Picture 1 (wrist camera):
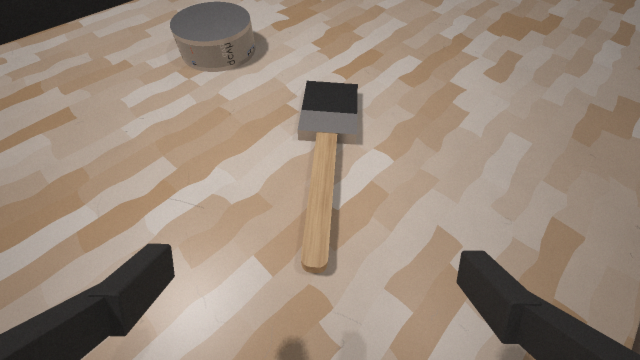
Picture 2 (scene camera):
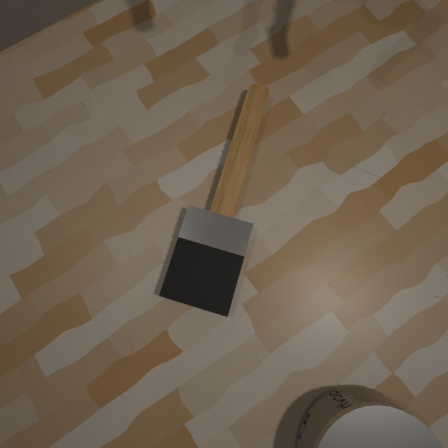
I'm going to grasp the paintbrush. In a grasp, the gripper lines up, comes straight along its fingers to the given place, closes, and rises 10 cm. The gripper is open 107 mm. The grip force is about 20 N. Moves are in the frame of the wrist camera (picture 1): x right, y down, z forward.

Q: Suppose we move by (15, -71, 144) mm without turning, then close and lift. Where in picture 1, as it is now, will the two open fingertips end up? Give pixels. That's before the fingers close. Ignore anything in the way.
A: (274, 133) and (397, 136)

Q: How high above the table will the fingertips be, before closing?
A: 12 mm

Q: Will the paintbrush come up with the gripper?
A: Yes

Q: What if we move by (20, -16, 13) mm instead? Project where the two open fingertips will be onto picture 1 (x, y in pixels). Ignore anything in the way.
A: (236, 213) and (490, 218)
